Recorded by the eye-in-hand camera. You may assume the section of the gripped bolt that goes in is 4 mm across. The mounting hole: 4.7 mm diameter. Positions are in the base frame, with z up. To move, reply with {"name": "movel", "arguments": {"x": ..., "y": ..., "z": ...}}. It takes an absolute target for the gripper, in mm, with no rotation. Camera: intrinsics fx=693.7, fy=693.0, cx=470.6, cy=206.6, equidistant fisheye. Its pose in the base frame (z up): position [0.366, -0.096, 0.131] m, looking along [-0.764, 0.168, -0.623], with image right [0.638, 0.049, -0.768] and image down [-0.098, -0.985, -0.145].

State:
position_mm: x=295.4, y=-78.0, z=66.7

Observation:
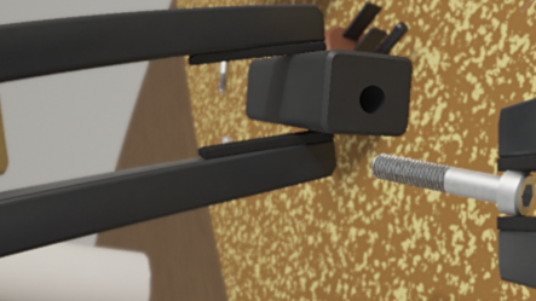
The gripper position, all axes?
x=295.4, y=-78.0, z=66.7
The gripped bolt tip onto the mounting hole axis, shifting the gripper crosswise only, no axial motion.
{"name": "movel", "arguments": {"x": 298.1, "y": -68.1, "z": 66.7}}
